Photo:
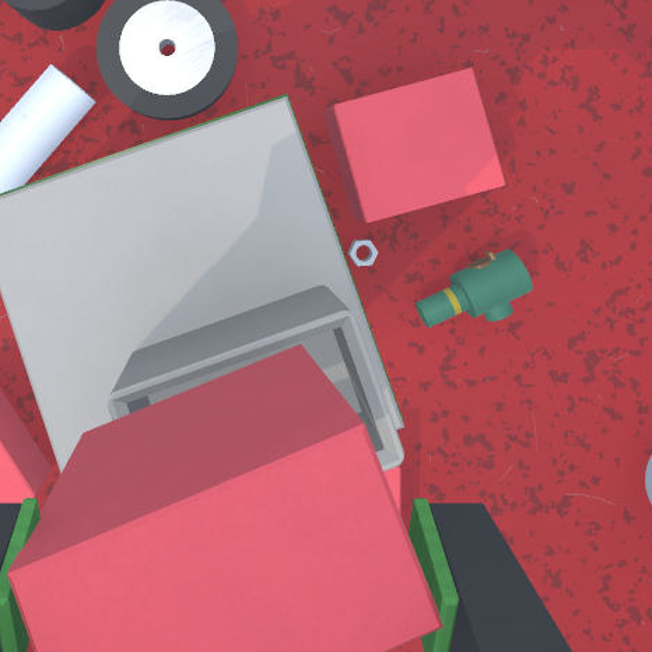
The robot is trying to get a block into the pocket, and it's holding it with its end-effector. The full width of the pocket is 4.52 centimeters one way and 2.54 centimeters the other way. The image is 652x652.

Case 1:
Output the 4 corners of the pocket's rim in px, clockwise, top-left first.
(124, 406), (343, 328), (387, 453), (167, 532)

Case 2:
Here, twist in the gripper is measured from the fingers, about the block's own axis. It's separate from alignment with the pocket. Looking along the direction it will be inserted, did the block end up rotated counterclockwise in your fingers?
Yes

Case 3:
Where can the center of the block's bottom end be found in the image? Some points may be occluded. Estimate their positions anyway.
(216, 448)

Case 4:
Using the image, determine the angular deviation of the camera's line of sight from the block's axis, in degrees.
18

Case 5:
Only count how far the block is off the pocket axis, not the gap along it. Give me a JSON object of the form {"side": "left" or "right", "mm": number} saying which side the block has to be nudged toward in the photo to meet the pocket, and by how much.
{"side": "right", "mm": 8}

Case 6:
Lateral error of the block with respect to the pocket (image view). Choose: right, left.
Left

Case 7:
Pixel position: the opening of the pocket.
(255, 429)

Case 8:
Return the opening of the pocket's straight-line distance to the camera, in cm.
14.5 cm

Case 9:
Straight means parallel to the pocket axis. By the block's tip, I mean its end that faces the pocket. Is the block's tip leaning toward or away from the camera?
It's leaning away from the camera.

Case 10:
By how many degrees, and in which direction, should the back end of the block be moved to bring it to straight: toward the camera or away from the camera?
3°, away from the camera

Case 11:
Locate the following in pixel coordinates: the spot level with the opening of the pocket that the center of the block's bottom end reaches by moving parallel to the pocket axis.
(216, 441)

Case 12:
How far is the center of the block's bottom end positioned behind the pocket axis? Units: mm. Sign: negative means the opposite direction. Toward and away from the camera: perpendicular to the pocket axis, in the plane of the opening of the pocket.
2

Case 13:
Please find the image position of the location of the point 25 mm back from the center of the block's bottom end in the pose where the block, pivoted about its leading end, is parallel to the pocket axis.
(215, 511)

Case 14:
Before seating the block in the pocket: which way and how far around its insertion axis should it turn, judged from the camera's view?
clockwise 2°

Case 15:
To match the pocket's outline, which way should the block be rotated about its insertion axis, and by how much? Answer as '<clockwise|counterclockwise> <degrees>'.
clockwise 2

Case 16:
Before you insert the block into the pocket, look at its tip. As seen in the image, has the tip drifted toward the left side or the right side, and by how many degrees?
The left side, 2 degrees

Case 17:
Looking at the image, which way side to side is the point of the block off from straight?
Left
